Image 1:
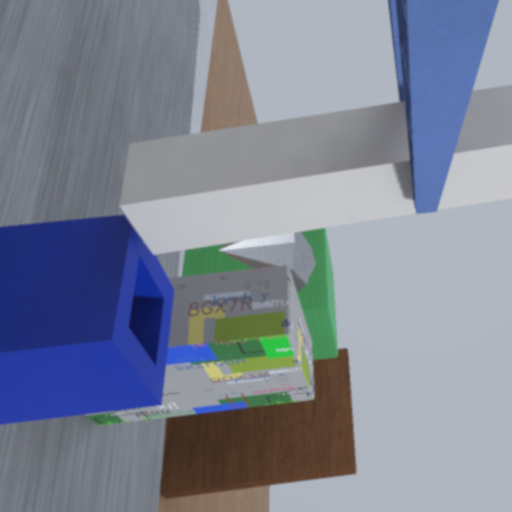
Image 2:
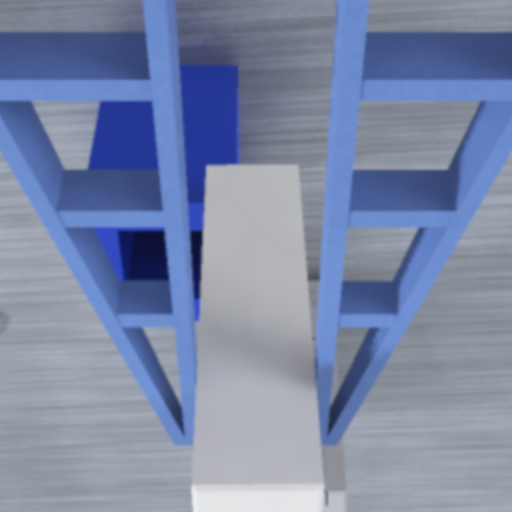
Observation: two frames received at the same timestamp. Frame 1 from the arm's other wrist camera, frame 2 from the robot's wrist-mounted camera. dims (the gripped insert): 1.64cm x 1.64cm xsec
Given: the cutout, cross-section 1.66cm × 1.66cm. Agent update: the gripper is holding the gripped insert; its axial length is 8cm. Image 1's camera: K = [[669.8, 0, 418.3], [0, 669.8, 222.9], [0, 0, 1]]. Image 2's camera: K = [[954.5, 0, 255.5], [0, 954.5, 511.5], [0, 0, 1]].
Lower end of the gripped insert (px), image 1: [139, 200]
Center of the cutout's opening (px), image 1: [147, 311]
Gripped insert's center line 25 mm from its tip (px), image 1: [260, 181]
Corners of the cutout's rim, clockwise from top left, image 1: [139, 255], [164, 298], [155, 366], [128, 326]
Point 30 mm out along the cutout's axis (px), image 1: [294, 295]
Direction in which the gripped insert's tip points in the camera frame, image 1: [-0.99, 0.16, -0.02]
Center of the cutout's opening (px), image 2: [163, 265]
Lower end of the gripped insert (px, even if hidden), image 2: [252, 204]
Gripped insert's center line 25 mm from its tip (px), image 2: [253, 283]
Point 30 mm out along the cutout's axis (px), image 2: [153, 372]
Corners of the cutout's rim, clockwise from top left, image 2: [117, 230], [204, 230], [207, 299], [125, 298]
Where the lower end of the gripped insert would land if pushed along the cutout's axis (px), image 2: [252, 202]
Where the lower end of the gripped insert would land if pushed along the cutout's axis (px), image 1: [134, 200]

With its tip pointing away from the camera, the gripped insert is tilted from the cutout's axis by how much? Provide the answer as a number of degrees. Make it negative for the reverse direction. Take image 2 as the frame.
+4.4

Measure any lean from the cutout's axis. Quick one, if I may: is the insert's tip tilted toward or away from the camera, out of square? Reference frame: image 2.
Away

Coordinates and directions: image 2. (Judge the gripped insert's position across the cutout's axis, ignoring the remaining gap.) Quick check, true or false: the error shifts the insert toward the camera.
True

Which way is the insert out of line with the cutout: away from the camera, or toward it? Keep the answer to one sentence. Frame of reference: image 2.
It is out of line toward the camera.

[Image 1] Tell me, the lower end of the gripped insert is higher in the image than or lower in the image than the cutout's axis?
Higher

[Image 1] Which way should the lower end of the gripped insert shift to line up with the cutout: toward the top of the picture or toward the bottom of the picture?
Down
